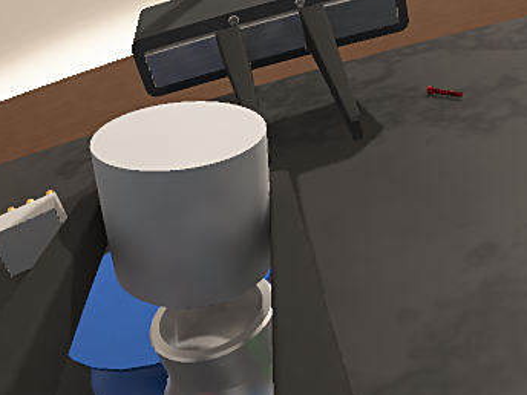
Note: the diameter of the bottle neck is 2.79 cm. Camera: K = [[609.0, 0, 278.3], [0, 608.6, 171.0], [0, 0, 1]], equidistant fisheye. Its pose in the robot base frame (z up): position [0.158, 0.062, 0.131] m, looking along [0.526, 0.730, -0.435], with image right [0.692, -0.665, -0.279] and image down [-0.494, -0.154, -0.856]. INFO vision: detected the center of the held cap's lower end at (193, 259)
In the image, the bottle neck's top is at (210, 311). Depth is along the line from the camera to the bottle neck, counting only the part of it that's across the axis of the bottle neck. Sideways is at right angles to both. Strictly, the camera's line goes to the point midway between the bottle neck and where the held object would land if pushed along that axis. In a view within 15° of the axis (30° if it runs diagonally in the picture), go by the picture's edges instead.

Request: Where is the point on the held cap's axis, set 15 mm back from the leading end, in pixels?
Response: (185, 194)
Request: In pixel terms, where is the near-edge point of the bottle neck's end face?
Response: (227, 349)
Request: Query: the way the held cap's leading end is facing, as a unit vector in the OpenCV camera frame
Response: [0.04, 0.90, 0.44]
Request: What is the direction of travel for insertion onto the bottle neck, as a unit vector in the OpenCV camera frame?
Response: [0.28, 0.86, 0.44]
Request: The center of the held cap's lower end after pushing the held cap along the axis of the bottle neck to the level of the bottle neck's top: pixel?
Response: (212, 301)
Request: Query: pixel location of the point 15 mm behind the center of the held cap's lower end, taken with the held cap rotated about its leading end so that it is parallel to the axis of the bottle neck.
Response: (166, 197)
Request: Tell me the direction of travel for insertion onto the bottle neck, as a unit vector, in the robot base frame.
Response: [0.00, 0.00, -1.00]
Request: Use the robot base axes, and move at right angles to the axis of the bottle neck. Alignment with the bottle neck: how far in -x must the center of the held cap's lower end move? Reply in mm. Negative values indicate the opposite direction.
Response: 2
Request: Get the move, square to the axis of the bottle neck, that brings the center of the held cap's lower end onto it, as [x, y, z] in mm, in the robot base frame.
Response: [-2.4, -2.2, 0.0]
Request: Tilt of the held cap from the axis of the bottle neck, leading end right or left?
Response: left
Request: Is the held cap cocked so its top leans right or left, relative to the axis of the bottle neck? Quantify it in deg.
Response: 13.3° right
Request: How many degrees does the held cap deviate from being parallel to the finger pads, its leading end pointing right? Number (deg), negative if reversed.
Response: 0.0
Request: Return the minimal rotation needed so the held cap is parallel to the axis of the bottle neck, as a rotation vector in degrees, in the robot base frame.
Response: [-9, -11, 0]
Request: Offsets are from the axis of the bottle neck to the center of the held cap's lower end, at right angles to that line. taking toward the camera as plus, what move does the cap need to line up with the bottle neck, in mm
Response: +3 mm
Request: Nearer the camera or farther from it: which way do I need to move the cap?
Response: Nearer the camera.
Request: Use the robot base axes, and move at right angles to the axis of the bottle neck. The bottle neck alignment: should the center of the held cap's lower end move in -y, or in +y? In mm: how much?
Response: 2 mm -y
